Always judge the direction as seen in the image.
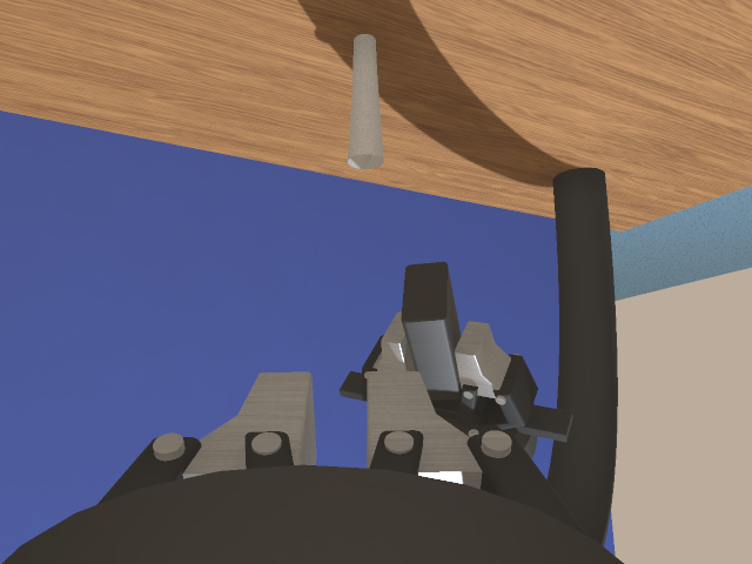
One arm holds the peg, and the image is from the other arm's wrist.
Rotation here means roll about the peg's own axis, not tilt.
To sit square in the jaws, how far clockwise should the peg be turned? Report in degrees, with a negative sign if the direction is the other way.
18
